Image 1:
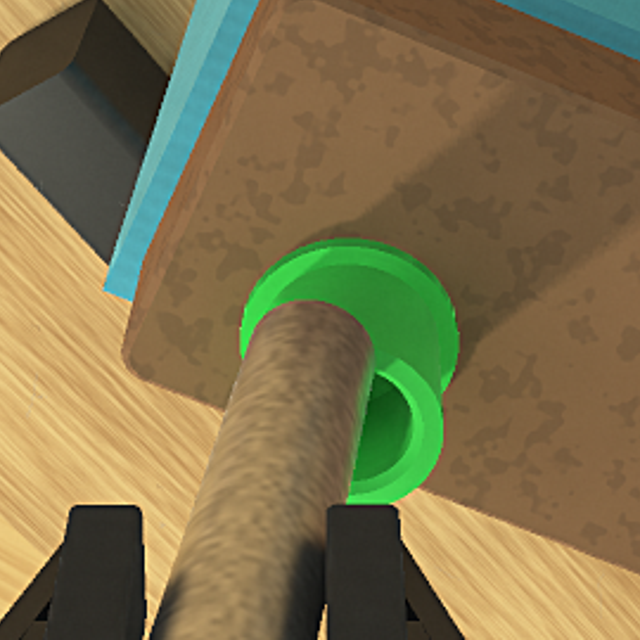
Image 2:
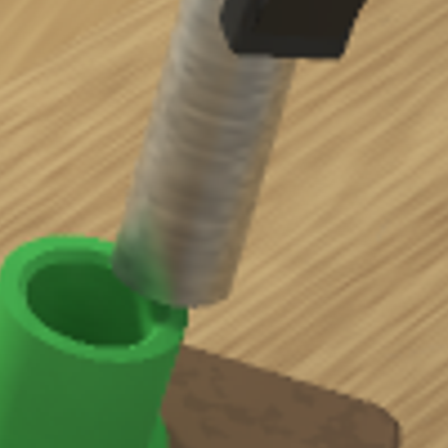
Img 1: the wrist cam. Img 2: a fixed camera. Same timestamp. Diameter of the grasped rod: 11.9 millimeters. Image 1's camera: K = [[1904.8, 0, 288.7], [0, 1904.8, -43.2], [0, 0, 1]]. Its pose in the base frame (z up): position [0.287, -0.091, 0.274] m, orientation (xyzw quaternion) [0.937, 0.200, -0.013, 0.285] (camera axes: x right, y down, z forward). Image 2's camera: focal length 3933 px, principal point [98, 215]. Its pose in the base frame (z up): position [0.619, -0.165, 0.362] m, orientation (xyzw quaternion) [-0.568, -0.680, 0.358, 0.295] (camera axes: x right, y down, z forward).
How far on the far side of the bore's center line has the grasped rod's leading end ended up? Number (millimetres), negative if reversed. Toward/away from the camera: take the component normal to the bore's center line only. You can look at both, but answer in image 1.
-8.2
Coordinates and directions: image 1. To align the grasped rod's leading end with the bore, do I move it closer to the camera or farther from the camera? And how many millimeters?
Farther, 8.2 mm
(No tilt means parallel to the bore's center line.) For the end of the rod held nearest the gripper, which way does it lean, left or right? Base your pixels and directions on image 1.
left
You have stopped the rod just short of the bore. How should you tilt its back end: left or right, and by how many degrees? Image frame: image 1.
Right, 6.2°
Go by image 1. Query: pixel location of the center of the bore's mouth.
[346, 429]
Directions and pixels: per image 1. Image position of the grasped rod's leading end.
[311, 356]
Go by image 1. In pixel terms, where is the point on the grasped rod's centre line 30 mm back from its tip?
[257, 552]
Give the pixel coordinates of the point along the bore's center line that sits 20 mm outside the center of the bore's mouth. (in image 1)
[342, 562]
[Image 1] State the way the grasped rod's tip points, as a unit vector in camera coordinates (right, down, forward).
[0.15, -0.31, 0.94]
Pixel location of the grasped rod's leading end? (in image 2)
[171, 272]
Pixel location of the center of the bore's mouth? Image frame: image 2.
[93, 297]
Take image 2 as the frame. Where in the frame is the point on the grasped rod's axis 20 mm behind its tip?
[221, 93]
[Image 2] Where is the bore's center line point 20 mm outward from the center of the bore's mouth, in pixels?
[145, 129]
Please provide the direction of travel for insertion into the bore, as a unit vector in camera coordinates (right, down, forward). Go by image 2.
[-0.24, 0.77, 0.59]
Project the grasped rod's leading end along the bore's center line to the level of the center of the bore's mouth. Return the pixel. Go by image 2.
[169, 278]
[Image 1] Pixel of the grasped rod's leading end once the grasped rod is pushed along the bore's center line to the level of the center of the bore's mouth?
[311, 352]
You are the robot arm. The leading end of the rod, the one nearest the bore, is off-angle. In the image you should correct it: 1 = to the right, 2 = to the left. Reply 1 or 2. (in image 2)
2
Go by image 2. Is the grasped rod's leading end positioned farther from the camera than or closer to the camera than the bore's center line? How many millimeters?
Farther, 6.3 mm
